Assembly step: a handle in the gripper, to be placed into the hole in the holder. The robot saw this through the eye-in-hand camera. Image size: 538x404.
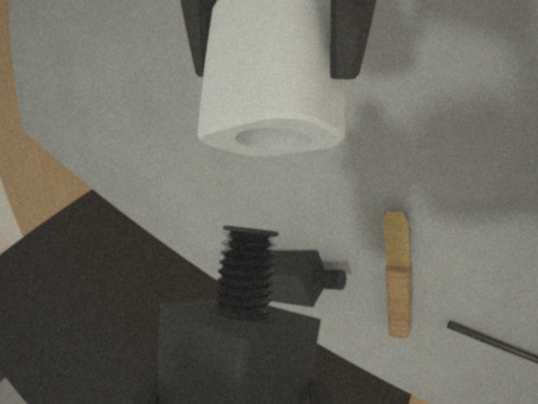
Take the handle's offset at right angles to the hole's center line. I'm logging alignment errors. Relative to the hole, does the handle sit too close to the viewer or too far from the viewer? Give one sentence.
It sits too far from the viewer.
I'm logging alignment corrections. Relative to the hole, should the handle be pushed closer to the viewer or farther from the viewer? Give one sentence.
It should be pushed closer to the viewer.
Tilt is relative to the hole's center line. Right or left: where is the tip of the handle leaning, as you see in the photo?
right
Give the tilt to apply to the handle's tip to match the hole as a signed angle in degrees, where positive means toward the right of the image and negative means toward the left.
-5°
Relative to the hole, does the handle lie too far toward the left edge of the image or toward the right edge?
It lies too far toward the left edge.
